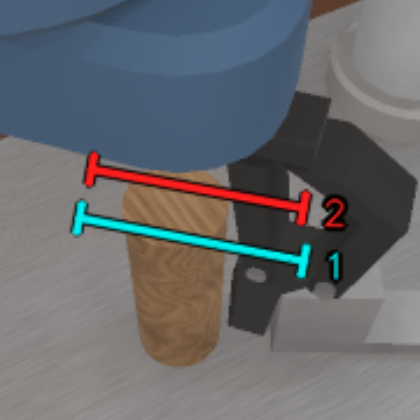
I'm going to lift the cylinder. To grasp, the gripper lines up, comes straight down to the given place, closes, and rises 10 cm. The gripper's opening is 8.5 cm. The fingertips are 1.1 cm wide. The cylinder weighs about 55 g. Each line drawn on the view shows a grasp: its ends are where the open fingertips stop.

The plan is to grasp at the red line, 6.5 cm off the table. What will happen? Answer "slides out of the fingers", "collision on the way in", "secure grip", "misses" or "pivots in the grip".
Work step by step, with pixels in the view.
Open fingertips: (91, 169) and (303, 208)
Way in: clear.
Between the pads: nothing. They close 0.5 cm to the side of it.
Answer: misses
